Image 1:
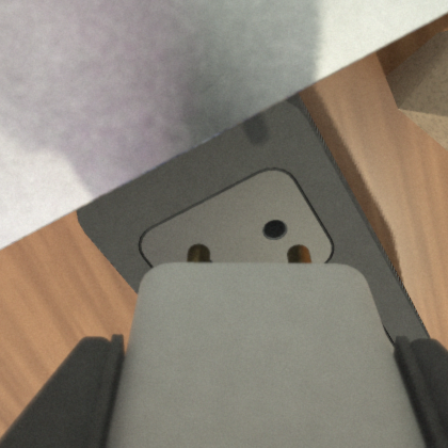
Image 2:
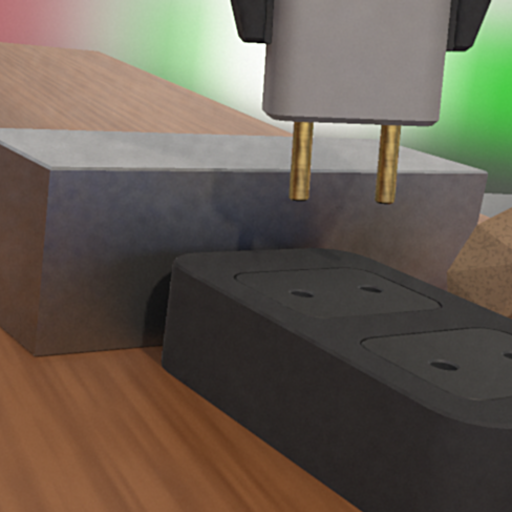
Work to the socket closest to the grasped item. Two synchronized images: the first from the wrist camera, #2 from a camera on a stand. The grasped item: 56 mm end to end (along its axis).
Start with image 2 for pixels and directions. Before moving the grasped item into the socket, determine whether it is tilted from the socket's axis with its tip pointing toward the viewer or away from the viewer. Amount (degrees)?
2° toward
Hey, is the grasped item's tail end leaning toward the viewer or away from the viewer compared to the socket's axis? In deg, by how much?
2° away
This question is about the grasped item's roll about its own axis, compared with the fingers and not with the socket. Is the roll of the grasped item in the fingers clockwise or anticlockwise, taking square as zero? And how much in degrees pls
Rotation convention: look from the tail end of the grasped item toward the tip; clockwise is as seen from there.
0°
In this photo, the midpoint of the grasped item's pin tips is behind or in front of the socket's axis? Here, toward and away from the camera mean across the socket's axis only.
behind
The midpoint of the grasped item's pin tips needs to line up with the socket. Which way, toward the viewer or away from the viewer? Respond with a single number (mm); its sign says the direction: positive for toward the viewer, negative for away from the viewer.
+12.0
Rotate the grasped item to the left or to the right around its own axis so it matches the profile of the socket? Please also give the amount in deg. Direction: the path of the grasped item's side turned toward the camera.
30° right
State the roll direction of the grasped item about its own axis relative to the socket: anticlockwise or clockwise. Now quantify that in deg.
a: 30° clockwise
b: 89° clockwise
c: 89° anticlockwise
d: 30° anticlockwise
a
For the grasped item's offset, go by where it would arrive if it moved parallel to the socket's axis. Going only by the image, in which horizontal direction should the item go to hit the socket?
Rightward
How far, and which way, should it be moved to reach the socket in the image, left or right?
2.4 mm right
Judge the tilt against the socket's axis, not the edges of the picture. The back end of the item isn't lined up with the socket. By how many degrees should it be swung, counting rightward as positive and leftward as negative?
+5°
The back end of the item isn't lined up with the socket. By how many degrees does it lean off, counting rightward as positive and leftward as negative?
-5°
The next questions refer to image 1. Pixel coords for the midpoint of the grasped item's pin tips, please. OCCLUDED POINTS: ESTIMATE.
(248, 252)
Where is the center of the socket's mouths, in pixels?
(238, 248)
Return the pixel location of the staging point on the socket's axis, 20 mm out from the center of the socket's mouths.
(247, 312)
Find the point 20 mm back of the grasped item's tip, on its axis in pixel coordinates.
(253, 325)
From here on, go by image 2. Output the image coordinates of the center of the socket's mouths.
(337, 290)
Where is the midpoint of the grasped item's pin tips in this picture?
(341, 201)
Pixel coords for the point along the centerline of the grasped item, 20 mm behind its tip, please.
(348, 109)
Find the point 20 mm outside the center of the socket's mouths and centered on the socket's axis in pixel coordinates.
(353, 199)
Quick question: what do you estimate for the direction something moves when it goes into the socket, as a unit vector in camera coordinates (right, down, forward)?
[-0.12, 0.94, 0.31]
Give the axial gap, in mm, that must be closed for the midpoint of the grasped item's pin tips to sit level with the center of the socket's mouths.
16.9 mm
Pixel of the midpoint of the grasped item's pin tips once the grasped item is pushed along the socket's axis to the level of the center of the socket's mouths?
(329, 275)
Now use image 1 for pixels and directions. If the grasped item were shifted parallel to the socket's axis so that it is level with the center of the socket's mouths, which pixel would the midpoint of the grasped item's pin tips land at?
(239, 203)
